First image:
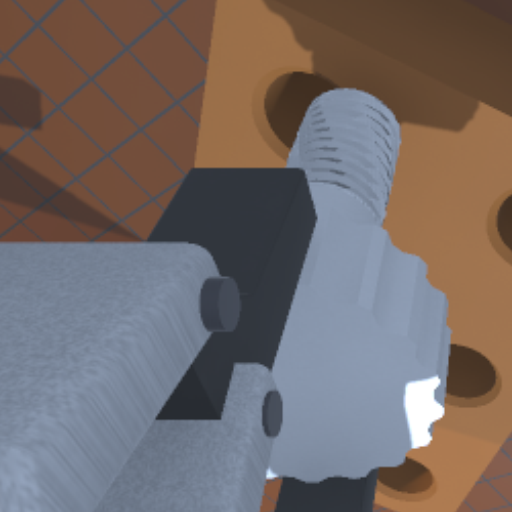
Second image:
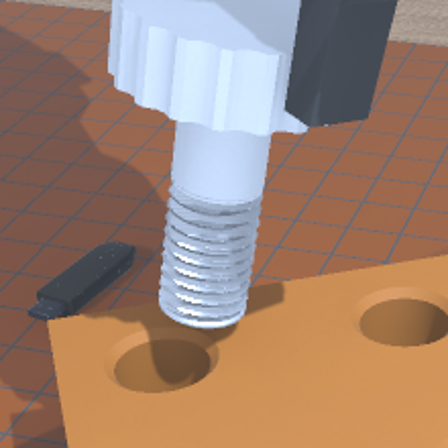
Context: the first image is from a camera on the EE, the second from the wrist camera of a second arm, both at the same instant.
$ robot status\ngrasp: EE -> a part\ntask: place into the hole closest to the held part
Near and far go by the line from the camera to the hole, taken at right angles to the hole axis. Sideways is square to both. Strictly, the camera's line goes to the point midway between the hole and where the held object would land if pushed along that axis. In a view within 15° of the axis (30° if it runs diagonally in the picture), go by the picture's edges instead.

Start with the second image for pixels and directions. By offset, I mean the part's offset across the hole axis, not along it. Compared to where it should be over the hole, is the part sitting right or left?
right
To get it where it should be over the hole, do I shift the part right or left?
left
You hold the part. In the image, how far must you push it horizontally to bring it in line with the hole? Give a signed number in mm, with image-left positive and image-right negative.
+10.1 mm
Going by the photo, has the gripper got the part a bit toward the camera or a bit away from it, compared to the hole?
A bit away from the camera, 9.2 mm.
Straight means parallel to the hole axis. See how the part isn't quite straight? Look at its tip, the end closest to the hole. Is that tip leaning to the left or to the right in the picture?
Left
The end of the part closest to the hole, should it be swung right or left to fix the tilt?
It should be swung right.
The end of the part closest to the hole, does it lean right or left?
It leans left.
